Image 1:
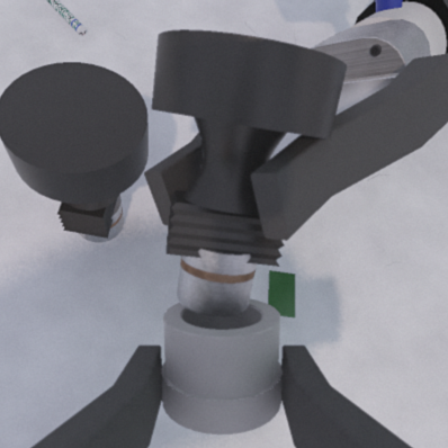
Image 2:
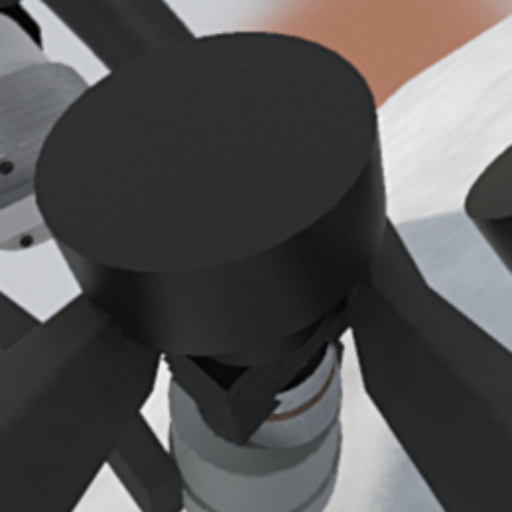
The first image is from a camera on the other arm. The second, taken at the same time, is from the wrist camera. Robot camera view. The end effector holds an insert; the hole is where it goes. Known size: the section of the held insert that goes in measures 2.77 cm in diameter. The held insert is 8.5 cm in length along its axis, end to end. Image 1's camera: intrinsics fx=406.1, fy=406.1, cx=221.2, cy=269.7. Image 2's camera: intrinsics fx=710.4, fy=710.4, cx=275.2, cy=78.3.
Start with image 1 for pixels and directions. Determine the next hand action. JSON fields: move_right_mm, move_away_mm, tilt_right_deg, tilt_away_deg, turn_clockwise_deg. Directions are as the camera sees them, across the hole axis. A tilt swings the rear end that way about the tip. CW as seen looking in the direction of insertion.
{"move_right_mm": 3.6, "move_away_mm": -6.9, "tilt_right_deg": -9, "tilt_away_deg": 6, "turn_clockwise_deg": 0}
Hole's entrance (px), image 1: (221, 313)
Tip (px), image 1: (212, 300)
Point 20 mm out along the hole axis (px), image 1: (222, 260)
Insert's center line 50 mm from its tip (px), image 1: (233, 167)
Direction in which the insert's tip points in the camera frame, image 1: [-0.15, 0.93, 0.35]
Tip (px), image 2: (285, 392)
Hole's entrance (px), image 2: (255, 385)
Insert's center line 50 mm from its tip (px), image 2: (244, 259)
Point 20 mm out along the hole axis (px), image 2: (255, 337)
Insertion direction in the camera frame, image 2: [-0.02, 0.80, 0.60]
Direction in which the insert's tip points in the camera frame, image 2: [0.17, 0.78, 0.60]
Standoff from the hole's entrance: 3 mm
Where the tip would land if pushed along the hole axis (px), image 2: (284, 397)
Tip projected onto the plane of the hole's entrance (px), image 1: (212, 307)

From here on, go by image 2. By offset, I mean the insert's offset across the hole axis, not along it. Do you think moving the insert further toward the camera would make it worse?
Yes

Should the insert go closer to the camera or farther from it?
Farther

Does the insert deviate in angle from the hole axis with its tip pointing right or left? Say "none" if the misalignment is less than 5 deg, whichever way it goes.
Right

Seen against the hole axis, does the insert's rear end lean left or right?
Left
